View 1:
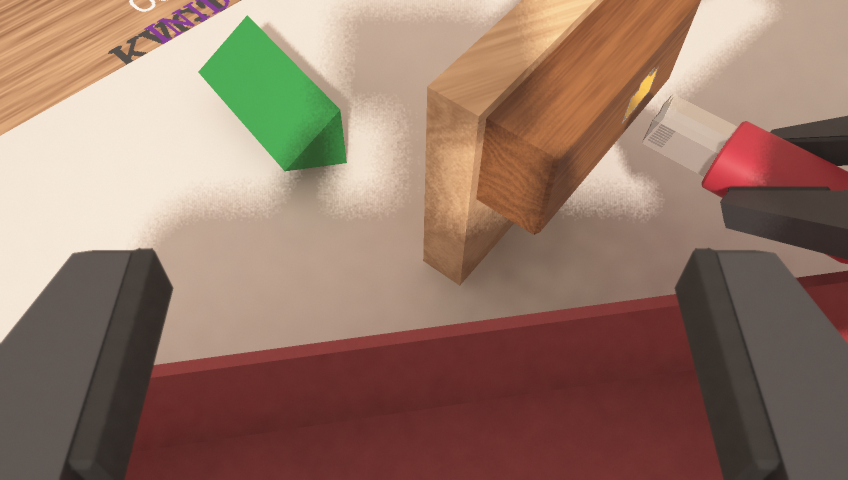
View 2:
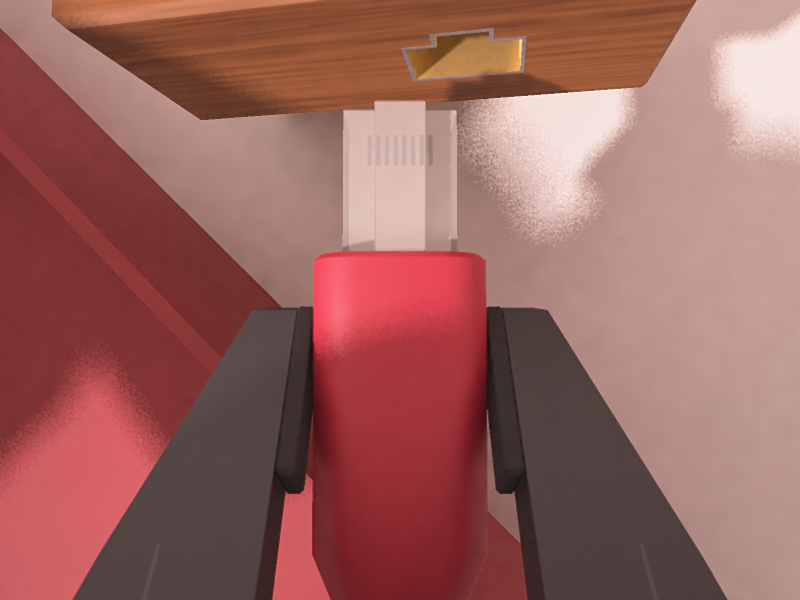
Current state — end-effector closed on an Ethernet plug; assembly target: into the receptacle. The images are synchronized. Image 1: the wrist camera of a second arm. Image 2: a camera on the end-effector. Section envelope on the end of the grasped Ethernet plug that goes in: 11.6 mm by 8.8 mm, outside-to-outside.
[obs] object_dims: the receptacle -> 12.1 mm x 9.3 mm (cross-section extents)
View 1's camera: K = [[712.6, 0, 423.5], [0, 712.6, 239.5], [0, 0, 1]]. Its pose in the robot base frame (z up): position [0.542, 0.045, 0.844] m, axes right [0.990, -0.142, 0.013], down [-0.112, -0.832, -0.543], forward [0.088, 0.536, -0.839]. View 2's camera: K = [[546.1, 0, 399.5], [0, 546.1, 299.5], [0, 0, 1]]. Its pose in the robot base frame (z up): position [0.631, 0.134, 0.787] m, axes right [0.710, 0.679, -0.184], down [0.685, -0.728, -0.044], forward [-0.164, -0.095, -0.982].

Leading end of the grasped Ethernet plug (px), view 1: [658, 119]
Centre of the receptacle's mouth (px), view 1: [640, 94]
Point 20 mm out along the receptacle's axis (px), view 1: [721, 136]
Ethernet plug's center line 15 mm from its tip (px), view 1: [722, 152]
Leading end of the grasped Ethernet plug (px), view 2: [400, 119]
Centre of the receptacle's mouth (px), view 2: [465, 60]
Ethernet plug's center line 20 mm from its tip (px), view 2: [400, 304]
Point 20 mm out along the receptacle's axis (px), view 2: [466, 238]
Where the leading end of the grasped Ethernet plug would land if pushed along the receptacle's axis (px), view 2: [400, 54]
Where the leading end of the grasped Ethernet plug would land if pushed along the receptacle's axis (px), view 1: [628, 103]
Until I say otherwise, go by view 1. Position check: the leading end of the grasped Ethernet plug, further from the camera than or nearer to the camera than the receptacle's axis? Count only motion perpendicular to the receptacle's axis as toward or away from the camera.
Nearer
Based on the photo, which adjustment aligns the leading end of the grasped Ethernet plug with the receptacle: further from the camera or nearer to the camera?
Further
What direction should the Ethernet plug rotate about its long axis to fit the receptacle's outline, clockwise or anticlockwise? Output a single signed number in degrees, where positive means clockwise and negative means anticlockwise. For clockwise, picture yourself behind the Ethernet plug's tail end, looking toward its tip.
-11
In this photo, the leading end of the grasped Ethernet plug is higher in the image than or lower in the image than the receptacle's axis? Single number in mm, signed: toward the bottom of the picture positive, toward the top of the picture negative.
2.8
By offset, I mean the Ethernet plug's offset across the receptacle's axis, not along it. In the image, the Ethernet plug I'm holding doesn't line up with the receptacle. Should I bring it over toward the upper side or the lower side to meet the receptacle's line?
upper
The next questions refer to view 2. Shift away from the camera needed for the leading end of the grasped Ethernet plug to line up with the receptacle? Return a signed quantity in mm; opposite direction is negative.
1.9
